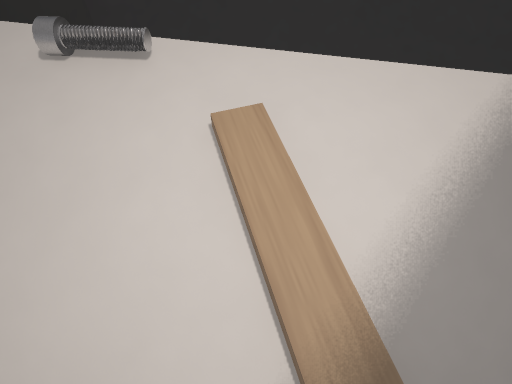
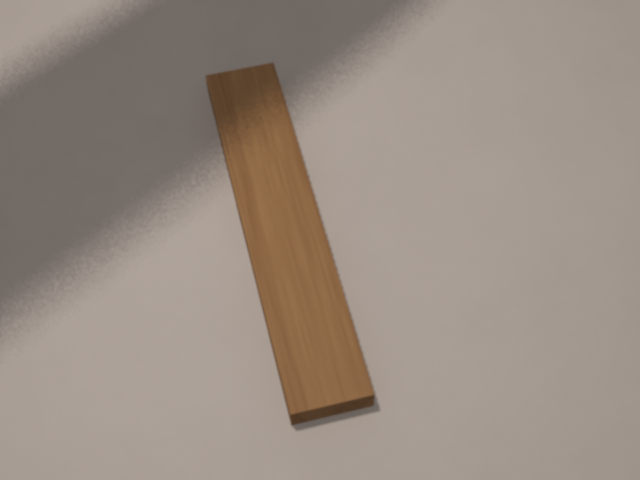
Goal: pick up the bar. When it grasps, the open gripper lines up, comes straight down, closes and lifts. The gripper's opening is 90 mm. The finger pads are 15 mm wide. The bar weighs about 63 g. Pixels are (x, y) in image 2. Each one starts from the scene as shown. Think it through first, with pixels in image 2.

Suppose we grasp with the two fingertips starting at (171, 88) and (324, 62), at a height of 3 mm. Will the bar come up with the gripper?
Way in: clear.
The fingers overlap it by 9 mm from their tips.
Width at the pads: 38 mm
Once gripped, the pads press on it head-on.
Weight: about 63 g
Center of mass: (281, 224), 104 mm horizontally from the middle of where it's gripped
The pads can hold that.
Answer: Yes

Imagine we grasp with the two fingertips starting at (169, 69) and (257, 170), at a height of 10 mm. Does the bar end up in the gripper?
Way in: a finger hits the bar at (248, 173).
Answer: No.

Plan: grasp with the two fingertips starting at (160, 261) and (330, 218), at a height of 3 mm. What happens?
Way in: clear.
The fingers overlap it by 10 mm from their tips.
Width at the pads: 39 mm
Once gripped, the pads press on it head-on.
Weight: about 63 g
Center of mass: (281, 224), 2 mm horizontally from the middle of where it's gripped
The pads can hold that.
Answer: It's held firmly, and lifts cleanly.
